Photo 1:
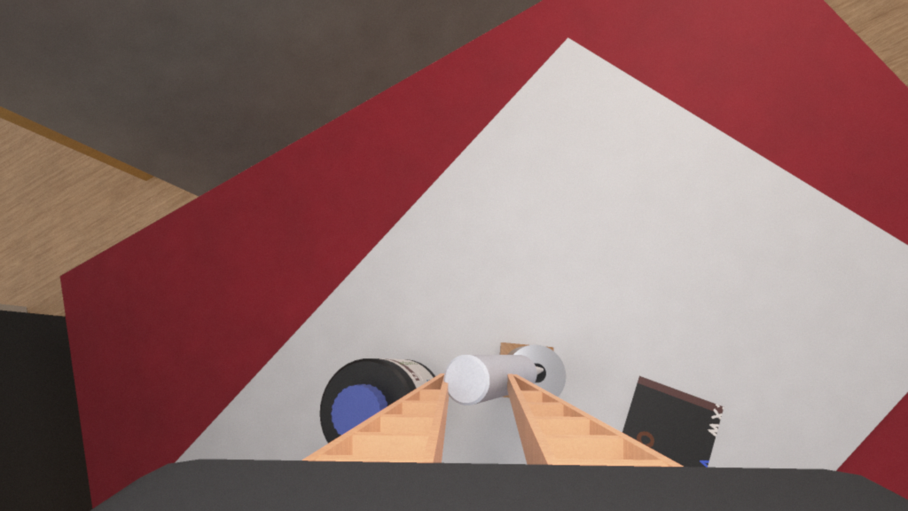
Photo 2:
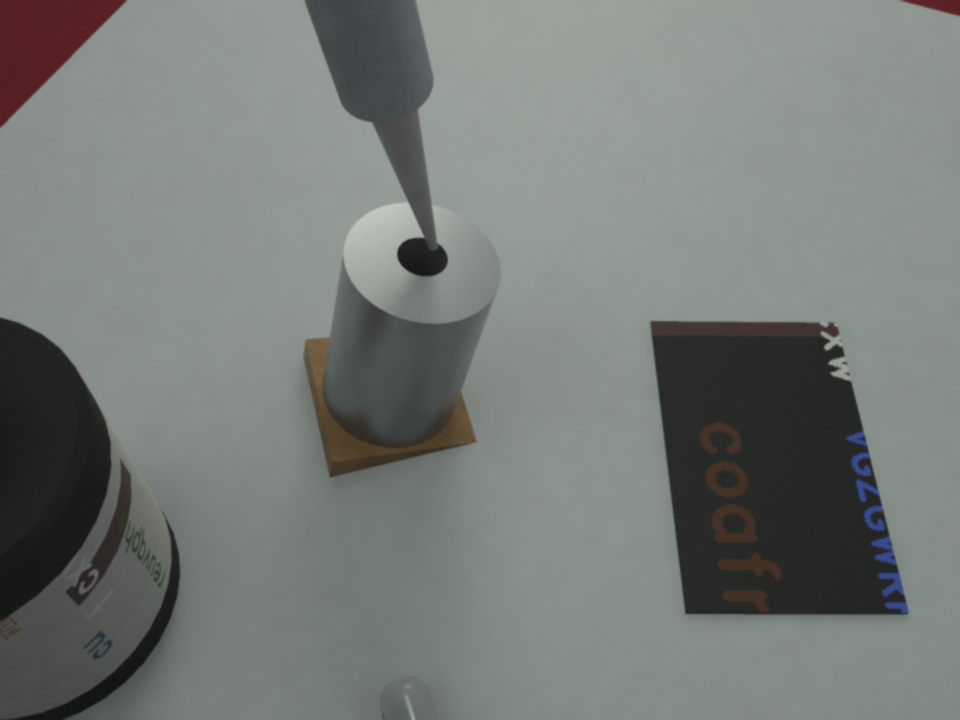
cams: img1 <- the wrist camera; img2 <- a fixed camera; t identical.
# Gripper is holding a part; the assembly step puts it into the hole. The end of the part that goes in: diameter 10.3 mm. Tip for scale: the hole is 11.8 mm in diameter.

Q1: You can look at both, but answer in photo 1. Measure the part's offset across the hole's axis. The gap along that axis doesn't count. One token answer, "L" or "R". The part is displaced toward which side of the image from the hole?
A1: R
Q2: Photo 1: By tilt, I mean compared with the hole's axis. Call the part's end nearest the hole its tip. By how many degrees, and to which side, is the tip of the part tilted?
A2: 21.1° to the right
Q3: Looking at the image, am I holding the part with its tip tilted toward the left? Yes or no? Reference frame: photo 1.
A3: No
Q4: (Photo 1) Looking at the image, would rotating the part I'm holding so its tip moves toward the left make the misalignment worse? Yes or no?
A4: No
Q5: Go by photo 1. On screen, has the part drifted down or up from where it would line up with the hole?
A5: Up
